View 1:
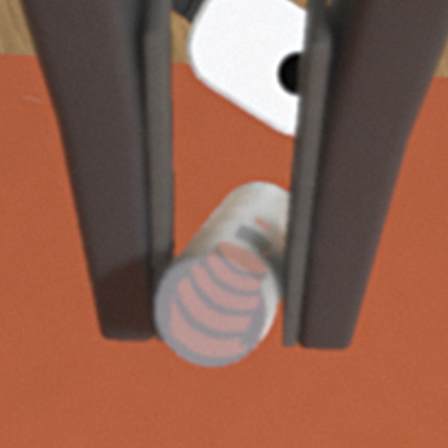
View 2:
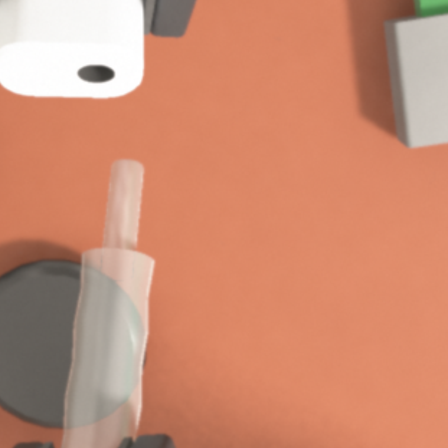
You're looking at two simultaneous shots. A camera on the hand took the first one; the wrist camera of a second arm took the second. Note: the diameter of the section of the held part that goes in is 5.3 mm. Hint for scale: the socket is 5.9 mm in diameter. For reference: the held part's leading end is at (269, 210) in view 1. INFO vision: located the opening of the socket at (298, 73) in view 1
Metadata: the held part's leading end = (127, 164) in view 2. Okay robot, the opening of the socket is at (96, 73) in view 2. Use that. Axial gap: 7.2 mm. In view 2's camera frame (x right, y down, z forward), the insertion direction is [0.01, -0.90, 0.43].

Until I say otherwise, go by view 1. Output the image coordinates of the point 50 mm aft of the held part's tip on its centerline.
(229, 279)

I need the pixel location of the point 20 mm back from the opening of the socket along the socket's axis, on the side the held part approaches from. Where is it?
(304, 82)

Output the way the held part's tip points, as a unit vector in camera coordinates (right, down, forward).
[0.08, -0.38, 0.92]

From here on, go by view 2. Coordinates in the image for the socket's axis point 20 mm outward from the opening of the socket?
(93, 194)

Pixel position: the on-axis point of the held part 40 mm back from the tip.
(102, 412)

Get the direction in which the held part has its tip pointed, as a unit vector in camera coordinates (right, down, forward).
[0.10, -0.92, 0.38]

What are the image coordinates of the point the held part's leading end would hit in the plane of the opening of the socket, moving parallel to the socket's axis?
(128, 125)

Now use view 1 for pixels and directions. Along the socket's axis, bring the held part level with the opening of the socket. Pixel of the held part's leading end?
(268, 203)

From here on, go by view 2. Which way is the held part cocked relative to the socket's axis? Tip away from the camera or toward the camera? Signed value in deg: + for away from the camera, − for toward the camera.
-3

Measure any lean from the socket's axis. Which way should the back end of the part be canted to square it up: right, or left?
It should be canted right.

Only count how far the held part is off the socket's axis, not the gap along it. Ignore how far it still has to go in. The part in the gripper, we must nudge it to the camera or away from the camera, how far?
To the camera, 17.0 mm.

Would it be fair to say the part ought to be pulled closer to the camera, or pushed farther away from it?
pulled

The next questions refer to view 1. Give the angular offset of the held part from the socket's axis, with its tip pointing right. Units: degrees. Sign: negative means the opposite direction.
6

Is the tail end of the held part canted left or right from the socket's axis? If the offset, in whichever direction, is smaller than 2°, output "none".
left
